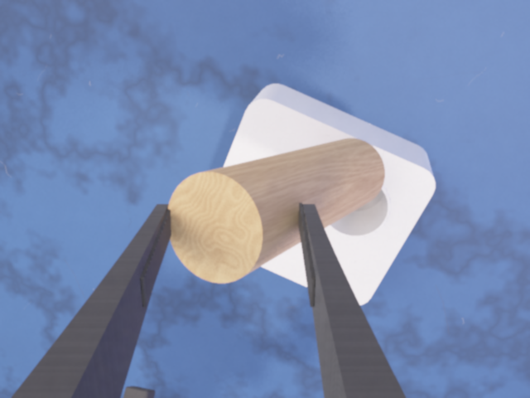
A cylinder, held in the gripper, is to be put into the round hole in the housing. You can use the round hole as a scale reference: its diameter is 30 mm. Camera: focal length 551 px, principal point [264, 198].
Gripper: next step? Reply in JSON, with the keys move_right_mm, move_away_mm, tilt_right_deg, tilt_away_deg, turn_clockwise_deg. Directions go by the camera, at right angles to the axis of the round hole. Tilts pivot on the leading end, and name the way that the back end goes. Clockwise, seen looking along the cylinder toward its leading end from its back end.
{"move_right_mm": 2.8, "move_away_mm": 22.8, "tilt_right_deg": 18, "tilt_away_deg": 11, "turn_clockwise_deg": 0}
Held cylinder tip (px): [351, 172]
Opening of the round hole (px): [354, 207]
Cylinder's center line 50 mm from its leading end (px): [302, 192]
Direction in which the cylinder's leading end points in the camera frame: [0.47, -0.18, 0.87]
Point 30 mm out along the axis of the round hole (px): [352, 236]
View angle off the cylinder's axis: 20.7°
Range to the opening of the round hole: 25.8 cm
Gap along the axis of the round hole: 16.3 mm
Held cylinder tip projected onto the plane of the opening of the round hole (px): [352, 159]
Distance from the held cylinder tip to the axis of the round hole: 23.0 mm
